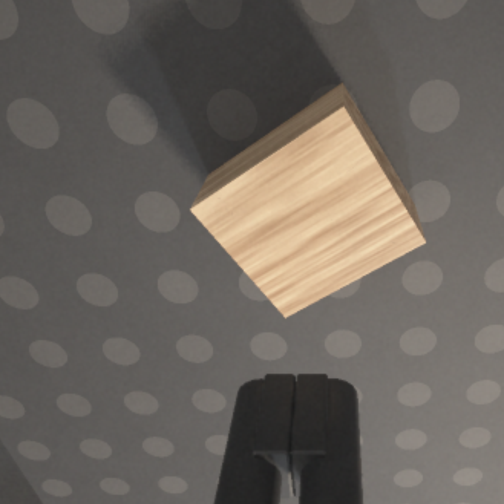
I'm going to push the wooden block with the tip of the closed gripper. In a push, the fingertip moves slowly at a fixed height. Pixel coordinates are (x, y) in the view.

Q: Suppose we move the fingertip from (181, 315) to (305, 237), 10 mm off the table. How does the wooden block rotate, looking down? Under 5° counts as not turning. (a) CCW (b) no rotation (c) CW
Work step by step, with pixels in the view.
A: In the view, it goes mostly right.
The center of mass is at (312, 207). Projected to the push's height, it's at (312, 202).
The push's line passes below the center of mass.
Pushing right, below the center of mass, turns it counterclockwise.
Answer: a
